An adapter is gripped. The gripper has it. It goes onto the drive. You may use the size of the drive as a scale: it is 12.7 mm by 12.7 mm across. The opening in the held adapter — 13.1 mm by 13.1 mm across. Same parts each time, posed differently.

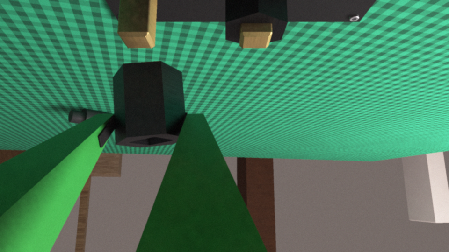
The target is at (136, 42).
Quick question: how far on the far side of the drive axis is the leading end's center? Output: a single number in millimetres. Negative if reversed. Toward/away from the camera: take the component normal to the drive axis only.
2.4
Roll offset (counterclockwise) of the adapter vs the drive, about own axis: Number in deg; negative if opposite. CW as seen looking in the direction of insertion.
26

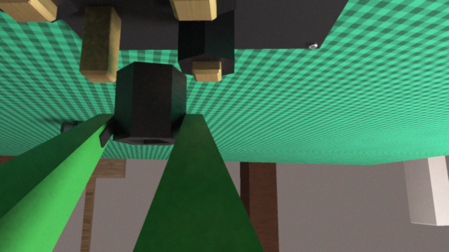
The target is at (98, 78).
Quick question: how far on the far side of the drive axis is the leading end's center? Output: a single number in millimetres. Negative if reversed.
-19.3
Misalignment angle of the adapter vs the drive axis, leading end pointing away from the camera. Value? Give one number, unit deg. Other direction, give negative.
-2
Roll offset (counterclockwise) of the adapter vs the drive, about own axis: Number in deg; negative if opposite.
15

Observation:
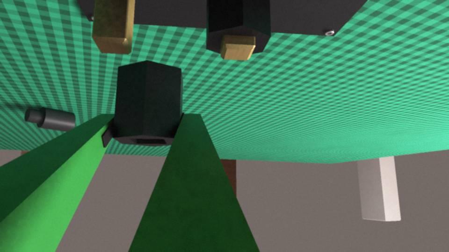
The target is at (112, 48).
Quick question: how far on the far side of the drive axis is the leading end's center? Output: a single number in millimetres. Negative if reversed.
6.3
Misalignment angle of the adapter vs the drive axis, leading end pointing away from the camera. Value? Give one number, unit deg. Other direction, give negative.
0
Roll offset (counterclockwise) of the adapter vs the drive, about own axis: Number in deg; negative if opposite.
2

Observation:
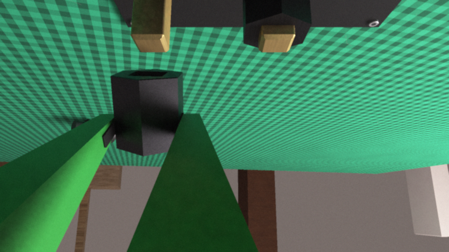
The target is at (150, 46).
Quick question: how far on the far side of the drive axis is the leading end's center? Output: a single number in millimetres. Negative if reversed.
1.9
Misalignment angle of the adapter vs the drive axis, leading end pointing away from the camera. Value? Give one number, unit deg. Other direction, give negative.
-32
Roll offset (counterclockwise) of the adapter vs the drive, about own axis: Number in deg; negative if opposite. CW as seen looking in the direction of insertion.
0

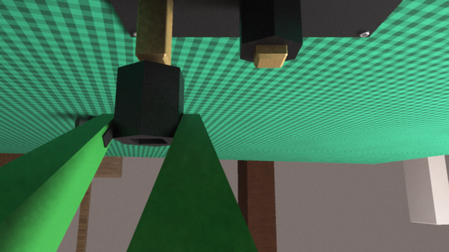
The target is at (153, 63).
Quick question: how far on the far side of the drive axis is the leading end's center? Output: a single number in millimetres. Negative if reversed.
0.0
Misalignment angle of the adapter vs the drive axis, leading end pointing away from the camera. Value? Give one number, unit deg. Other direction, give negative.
0
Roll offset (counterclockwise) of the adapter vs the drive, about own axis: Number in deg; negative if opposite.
0

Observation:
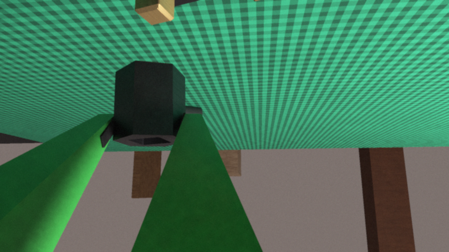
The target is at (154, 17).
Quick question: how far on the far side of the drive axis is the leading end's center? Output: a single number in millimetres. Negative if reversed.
-0.1
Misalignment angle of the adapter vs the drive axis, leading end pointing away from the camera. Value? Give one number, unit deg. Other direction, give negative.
1
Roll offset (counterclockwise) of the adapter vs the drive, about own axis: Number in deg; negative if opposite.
-9

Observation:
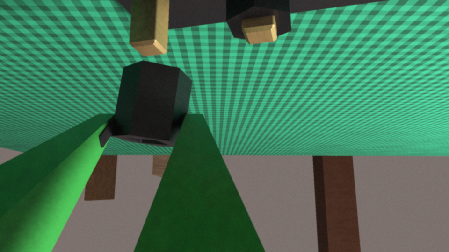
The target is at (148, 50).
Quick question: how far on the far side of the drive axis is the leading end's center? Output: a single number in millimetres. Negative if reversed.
-5.9
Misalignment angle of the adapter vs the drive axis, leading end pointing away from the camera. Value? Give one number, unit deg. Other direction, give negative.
-3
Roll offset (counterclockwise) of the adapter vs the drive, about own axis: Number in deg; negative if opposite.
0
